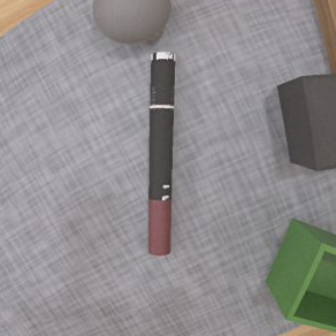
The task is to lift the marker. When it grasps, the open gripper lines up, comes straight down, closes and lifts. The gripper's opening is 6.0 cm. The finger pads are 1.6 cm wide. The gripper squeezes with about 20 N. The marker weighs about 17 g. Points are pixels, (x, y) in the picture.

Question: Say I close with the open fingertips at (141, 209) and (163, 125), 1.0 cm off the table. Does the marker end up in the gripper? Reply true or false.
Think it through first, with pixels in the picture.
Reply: Way in: a finger hits the marker at (161, 118).
Answer: false
